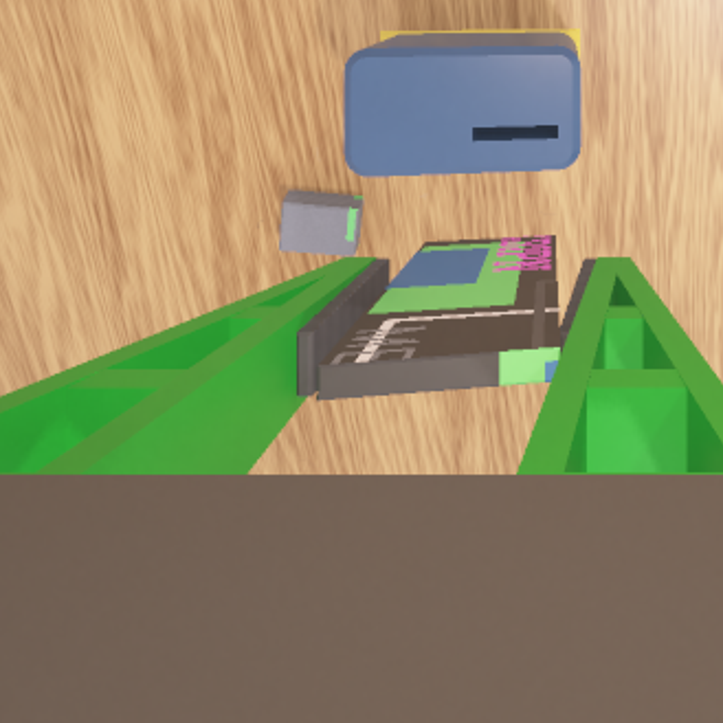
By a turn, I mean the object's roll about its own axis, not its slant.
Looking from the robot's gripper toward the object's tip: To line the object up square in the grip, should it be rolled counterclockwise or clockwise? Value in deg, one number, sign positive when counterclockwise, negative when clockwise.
-1.4
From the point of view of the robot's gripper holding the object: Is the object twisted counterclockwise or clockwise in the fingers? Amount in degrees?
Counterclockwise, 1.4 degrees
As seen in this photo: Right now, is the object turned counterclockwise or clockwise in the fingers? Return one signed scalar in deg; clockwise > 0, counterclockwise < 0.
-1.4
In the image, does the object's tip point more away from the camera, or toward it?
Away
